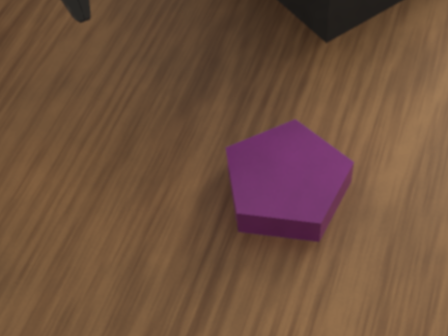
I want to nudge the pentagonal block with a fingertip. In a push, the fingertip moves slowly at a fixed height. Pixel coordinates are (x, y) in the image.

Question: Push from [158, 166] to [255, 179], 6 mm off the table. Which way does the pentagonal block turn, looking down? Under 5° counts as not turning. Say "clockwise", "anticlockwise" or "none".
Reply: none
